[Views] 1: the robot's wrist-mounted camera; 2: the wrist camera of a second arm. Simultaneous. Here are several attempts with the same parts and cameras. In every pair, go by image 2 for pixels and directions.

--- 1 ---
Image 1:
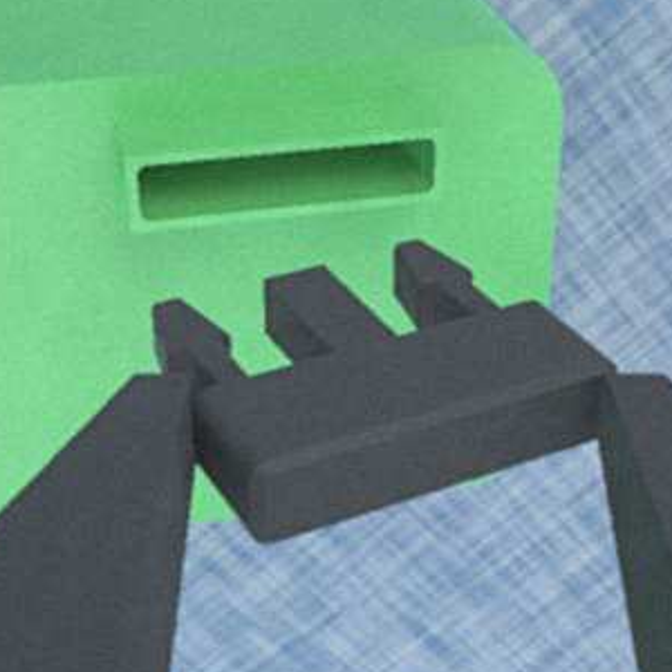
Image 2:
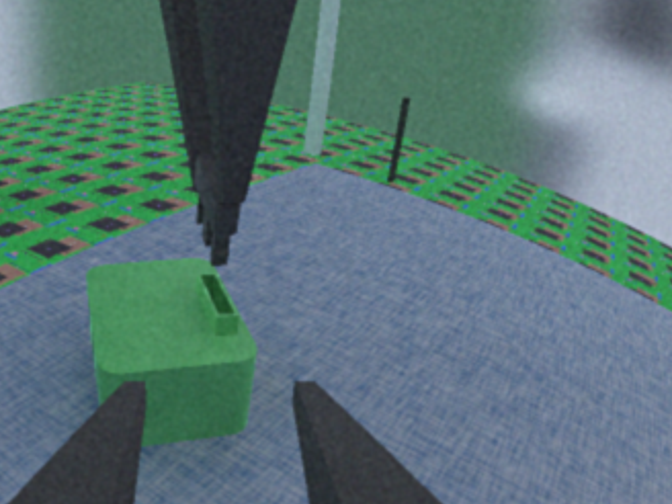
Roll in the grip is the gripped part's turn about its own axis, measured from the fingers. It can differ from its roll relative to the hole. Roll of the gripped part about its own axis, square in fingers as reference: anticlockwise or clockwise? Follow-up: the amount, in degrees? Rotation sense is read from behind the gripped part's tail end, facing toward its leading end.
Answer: clockwise, 1°
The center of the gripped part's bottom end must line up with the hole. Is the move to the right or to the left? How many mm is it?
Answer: right, 4 mm
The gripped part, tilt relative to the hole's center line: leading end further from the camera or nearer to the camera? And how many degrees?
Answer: further, 14°

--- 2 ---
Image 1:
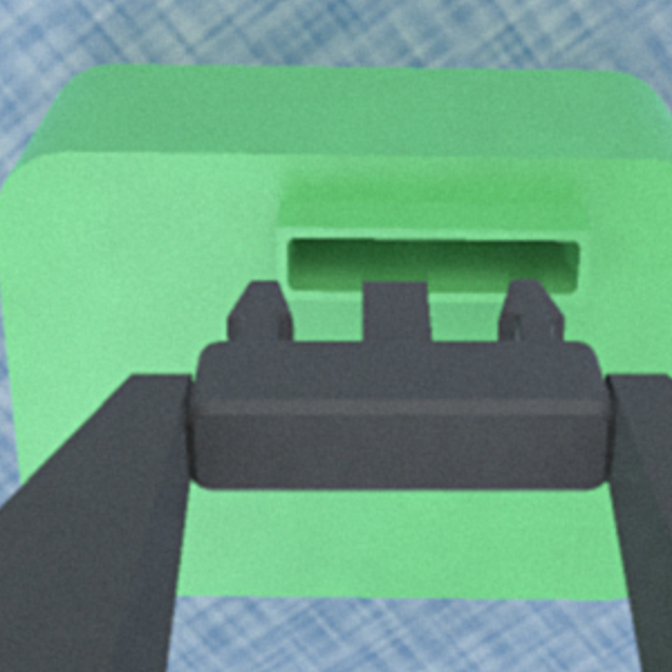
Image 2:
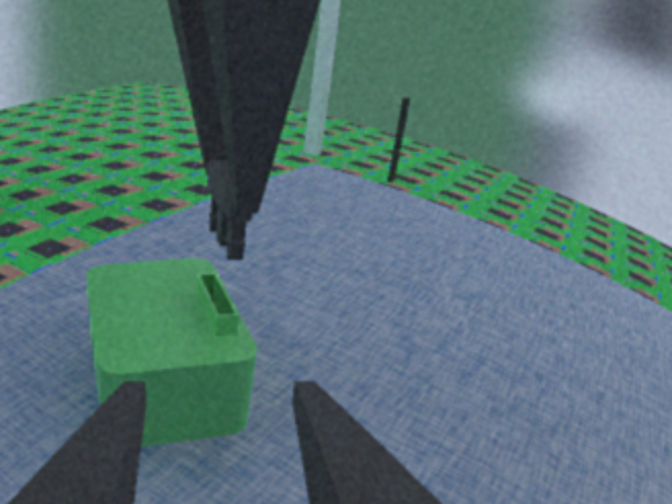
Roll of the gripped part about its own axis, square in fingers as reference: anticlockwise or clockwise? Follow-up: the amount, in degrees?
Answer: 0°
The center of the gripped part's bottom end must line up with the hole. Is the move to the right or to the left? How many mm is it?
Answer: left, 2 mm
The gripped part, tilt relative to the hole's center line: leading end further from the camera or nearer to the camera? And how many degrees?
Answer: 0°

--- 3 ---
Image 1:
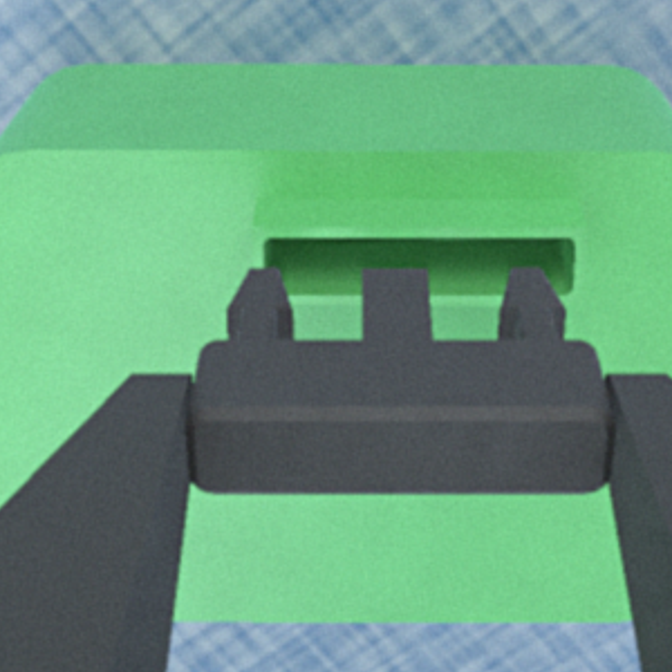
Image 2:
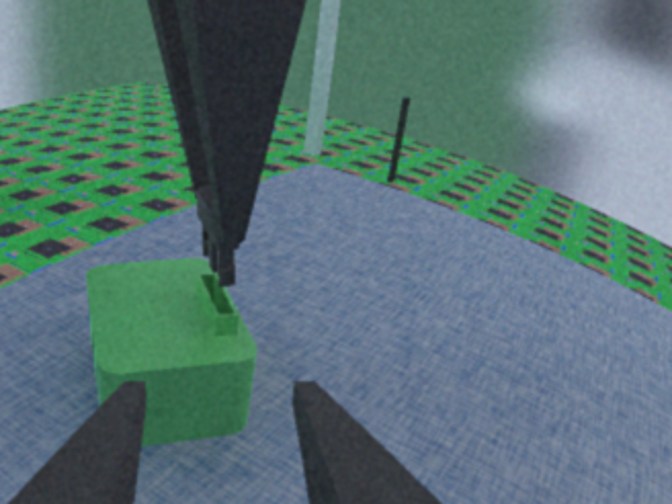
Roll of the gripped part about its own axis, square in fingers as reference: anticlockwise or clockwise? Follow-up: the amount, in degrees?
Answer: 0°
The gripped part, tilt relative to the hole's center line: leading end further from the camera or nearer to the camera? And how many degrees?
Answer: further, 2°

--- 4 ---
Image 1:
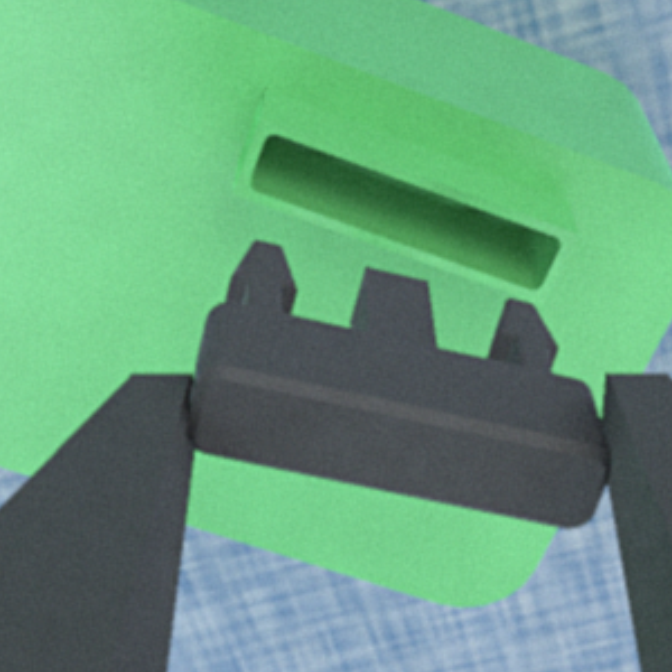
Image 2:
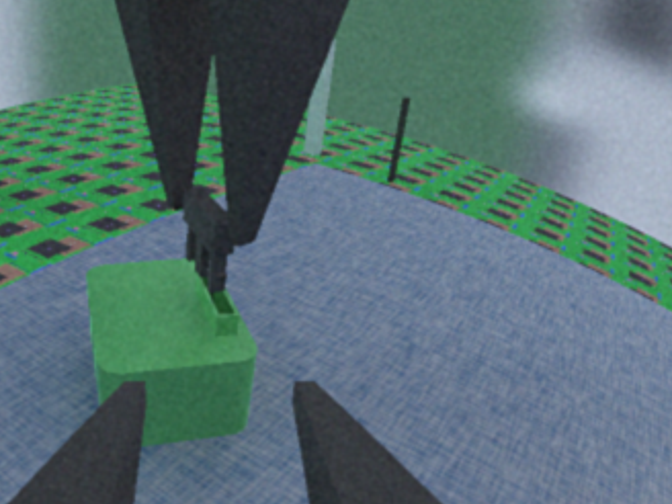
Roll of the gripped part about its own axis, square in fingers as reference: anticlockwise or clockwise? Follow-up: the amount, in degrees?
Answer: clockwise, 15°
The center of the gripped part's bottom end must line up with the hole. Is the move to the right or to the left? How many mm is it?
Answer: right, 6 mm
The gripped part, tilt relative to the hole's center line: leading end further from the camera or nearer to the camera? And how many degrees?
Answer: further, 1°

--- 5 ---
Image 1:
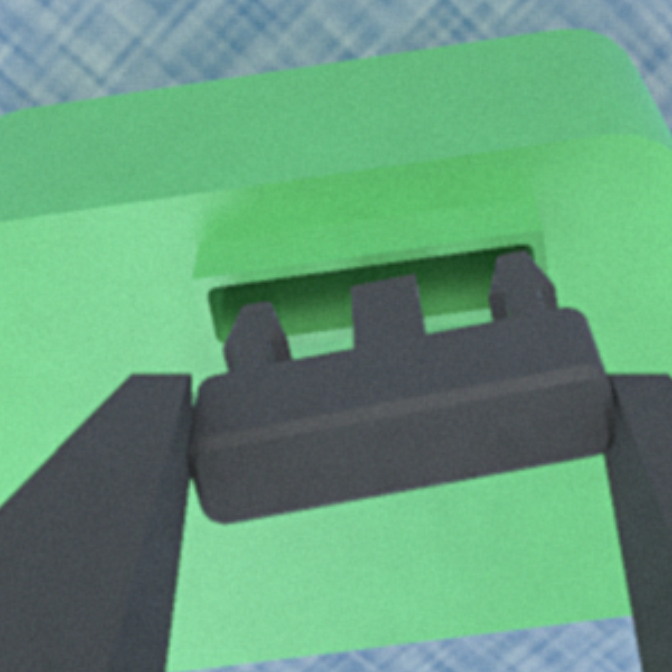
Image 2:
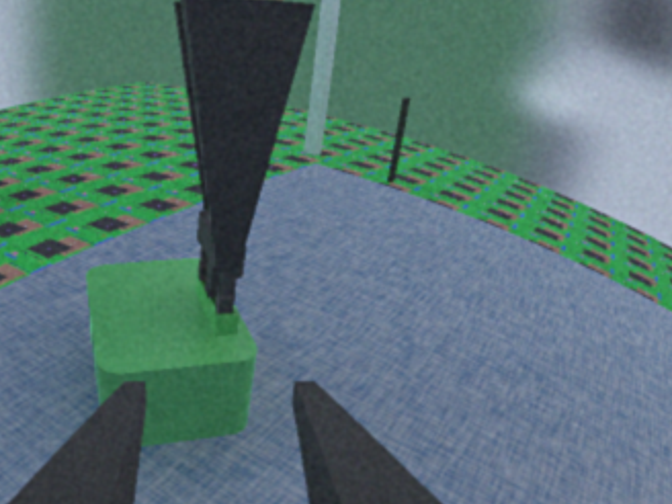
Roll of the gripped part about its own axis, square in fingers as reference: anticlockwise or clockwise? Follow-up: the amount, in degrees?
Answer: anticlockwise, 11°
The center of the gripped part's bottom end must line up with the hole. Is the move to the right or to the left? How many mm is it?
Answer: right, 1 mm
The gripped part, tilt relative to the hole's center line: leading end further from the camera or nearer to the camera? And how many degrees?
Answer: 0°

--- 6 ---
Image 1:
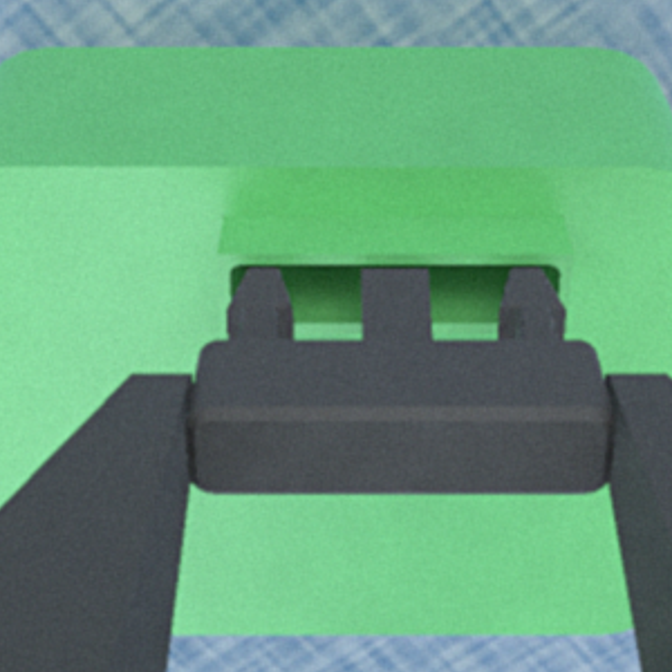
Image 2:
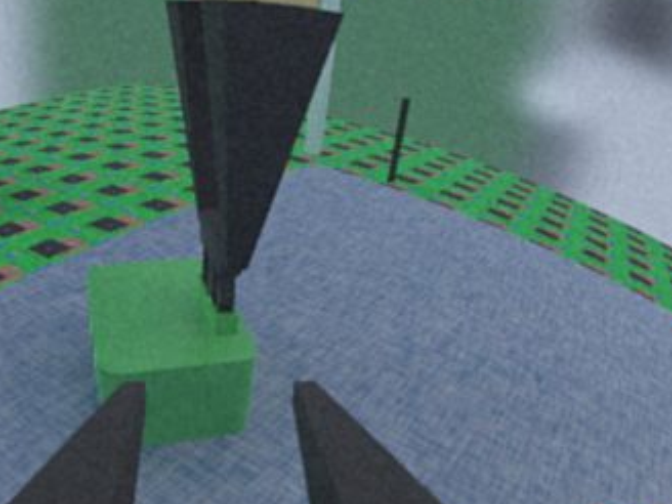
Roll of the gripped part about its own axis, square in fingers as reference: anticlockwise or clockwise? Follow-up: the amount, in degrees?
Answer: 0°
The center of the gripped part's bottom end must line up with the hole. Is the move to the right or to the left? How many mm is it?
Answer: 0 mm
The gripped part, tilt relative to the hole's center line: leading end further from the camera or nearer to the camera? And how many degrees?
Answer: 0°
